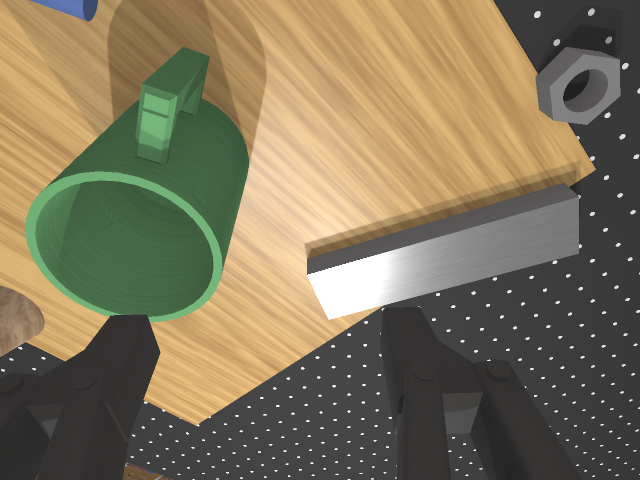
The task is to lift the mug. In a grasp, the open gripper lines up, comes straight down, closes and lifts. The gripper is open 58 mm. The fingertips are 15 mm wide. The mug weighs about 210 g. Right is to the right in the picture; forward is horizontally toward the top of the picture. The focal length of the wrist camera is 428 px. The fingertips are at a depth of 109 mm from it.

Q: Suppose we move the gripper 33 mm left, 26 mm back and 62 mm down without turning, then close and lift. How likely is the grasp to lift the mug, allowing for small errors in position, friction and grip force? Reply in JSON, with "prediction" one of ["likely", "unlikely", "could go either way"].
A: {"prediction": "could go either way"}
